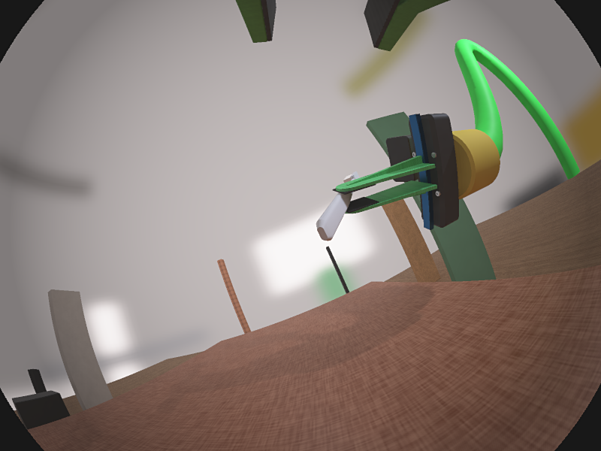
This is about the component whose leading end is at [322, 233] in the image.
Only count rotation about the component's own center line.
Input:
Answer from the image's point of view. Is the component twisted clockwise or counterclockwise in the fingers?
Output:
Counterclockwise
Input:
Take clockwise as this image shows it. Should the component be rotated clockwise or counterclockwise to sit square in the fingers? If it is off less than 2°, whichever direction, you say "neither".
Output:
Clockwise
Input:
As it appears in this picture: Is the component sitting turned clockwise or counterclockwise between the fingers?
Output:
Counterclockwise
